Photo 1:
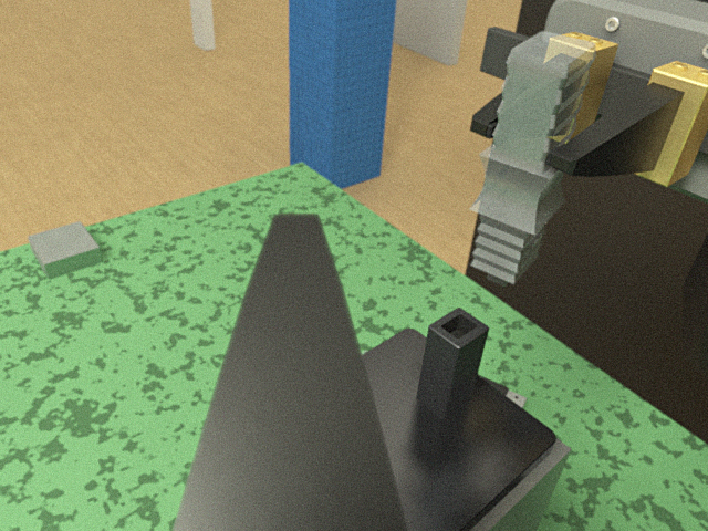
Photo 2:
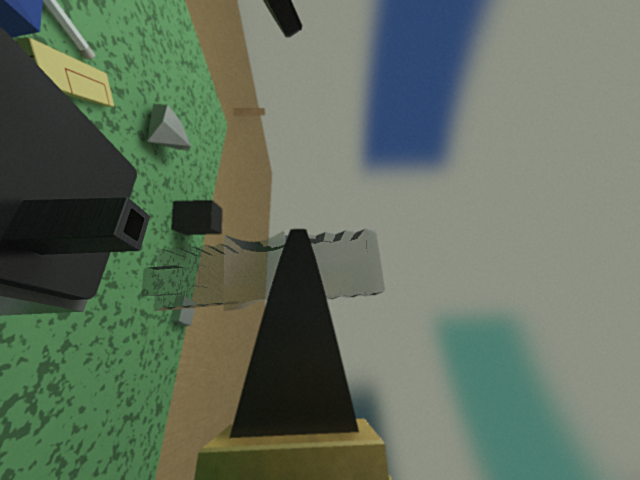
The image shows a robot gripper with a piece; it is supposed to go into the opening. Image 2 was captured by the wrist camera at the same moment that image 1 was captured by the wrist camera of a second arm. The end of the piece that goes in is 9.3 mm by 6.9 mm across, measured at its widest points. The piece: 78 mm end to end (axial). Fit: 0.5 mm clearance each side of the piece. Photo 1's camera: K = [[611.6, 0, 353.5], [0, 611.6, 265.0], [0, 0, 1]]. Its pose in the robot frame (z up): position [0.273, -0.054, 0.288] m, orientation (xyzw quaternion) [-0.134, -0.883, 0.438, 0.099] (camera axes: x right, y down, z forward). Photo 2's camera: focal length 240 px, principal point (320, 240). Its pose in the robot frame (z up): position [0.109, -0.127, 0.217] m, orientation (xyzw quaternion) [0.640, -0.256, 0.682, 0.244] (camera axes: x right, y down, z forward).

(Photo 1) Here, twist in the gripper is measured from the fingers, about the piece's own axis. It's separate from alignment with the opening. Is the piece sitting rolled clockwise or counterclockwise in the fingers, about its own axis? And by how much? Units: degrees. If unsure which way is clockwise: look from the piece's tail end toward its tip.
counterclockwise, 11°

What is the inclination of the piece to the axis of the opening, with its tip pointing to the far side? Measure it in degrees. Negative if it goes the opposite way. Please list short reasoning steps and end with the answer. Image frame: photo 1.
Tip at (501, 276)
50 mm back along its center line: (532, 144)
If it were straight, that would be at (535, 141)
The difference has a component of 2.7 px to the near side
At about 1.39 px/mm, that's 2.7 / 1.39 = 1.9 mm
Its tail end leans asin(1.9 / 50) = 2° that way, so its tip points to the far side
So: +2

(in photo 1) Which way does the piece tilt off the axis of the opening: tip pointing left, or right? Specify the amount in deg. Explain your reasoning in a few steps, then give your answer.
Tip at (501, 276)
50 mm back along its center line: (532, 144)
If it were straight, that would be at (535, 141)
The difference has a component of 2.9 px left
At about 3.51 px/mm, that's 2.9 / 3.51 = 0.8 mm
Its tail end leans asin(0.8 / 50) = 1° that way, so its tip points right
So: right, 1°

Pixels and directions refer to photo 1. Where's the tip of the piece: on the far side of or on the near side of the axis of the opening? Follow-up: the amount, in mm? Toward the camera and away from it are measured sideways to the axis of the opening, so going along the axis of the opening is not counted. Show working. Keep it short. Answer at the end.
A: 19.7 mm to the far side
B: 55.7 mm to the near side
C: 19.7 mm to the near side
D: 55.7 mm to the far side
Photo 1: tip at (501, 276), opening at (459, 326)
Photo 2: tip at (148, 282), opening at (134, 224)
Let g be the gap along the axis, d the offset away from photo 1's camera, and s the offset to the right in photo 1
s ≈ 9.7 mm
In photo 1 it looks 19.9 mm out along the axis: 0.76 g + 0.65 d - 0.02 s = 19.9
In photo 2 it looks 19.7 mm across the axis (down is positive): 1.0 d = 19.7
Solving: g = 9.6 mm, d = 19.7 mm
So: A

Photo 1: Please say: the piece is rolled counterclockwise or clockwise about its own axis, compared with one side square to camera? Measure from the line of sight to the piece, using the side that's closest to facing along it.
clockwise

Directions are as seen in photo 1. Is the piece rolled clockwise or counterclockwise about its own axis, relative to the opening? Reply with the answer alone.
counterclockwise

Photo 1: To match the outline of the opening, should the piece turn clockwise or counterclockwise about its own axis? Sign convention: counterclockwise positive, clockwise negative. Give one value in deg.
-11

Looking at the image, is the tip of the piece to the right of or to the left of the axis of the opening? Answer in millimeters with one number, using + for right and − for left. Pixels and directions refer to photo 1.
+9.7

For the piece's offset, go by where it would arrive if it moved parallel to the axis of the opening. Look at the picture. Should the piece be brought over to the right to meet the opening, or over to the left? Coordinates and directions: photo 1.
left
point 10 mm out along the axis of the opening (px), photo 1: (464, 303)
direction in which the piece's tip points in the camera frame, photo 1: [-0.03, 0.78, 0.62]
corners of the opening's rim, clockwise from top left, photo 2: (131, 207), (144, 218), (137, 241), (122, 232)
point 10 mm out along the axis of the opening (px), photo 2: (162, 224)
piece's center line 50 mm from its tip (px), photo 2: (295, 269)
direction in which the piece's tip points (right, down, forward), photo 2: [-1.00, 0.08, -0.06]
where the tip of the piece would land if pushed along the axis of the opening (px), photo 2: (119, 283)
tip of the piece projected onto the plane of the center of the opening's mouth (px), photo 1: (495, 297)

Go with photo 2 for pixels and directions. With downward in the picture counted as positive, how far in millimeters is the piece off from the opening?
+20.6 mm
